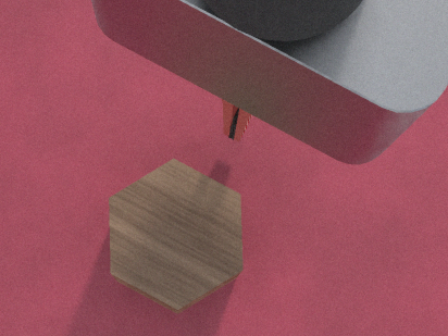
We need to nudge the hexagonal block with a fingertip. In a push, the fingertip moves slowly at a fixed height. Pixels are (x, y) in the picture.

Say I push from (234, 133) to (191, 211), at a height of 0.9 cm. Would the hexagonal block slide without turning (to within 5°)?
Yes
